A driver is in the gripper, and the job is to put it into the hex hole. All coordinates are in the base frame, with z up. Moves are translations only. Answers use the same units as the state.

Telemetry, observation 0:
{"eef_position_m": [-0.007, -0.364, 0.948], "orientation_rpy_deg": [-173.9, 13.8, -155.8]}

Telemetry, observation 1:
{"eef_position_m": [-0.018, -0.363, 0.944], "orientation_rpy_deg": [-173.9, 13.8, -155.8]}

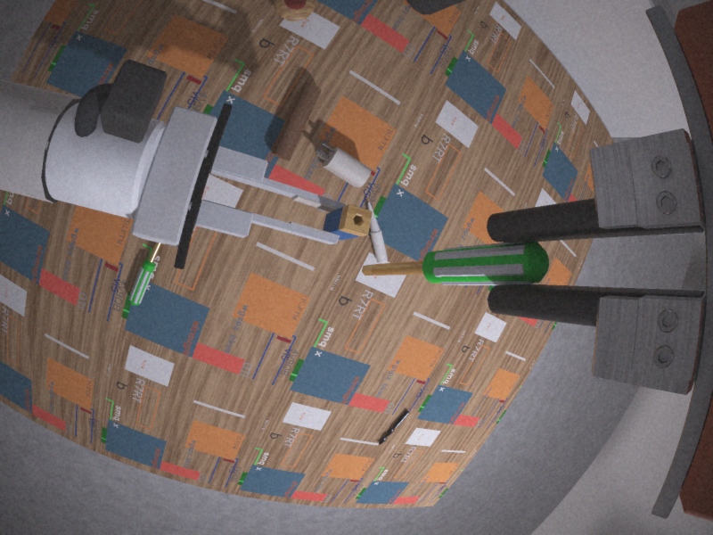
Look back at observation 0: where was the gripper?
[-0.007, -0.364, 0.948]
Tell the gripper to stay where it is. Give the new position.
[-0.018, -0.363, 0.944]
